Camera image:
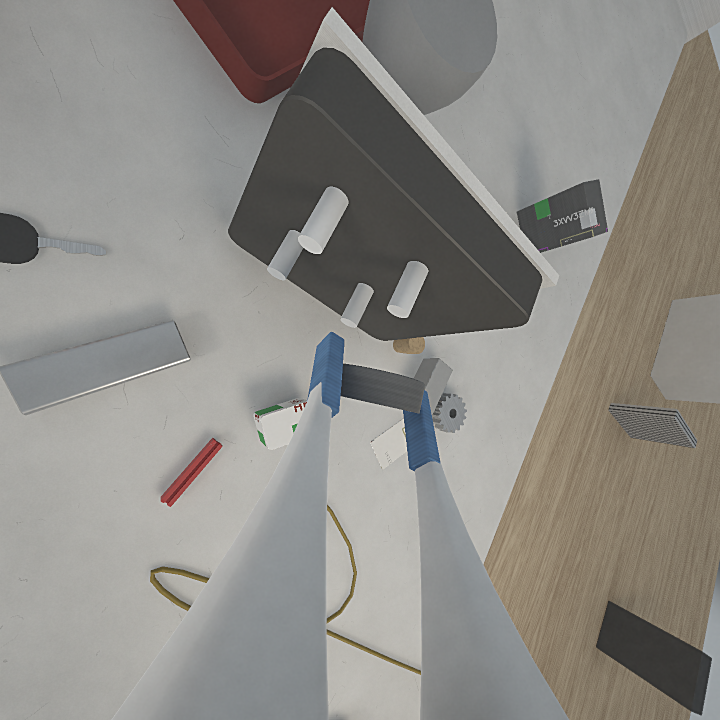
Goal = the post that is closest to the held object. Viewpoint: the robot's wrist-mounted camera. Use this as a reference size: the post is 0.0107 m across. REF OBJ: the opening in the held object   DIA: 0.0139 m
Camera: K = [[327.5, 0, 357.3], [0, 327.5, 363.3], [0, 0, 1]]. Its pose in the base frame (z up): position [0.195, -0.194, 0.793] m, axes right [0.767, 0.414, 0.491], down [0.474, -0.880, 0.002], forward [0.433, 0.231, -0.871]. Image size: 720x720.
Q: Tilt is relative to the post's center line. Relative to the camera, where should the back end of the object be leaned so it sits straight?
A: Toward the camera
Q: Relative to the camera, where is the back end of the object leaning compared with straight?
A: Away from the camera
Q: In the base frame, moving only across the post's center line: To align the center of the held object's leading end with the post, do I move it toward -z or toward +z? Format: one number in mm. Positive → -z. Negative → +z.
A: 2.2
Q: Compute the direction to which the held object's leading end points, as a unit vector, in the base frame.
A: [-0.25, 0.97, 0.01]
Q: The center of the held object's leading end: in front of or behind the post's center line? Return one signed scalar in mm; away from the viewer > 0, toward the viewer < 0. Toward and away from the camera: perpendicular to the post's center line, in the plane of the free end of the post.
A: -0.8
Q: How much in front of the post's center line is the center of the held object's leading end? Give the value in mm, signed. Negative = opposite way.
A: 0.8
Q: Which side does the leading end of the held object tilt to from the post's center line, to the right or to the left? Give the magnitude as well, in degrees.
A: Left, 12 degrees
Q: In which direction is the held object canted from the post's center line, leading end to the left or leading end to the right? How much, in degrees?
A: Left, 12 degrees
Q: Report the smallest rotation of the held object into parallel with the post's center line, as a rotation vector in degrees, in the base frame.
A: [0, 0, -14]
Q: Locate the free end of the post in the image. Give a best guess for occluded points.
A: x=397, y=311
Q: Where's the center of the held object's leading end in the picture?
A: x=376, y=374
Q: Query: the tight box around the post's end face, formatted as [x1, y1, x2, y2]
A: [387, 305, 408, 318]
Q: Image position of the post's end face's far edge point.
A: x=395, y=316
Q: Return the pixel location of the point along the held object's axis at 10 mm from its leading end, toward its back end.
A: x=371, y=396
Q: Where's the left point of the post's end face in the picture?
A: x=387, y=307
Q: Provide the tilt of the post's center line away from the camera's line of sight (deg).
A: 66 degrees
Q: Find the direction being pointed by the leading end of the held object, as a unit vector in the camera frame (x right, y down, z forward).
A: [0.21, -0.97, 0.11]
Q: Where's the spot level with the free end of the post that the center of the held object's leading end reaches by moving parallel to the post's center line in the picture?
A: x=404, y=313
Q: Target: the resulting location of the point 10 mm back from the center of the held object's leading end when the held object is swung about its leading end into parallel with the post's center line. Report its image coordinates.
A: x=367, y=394
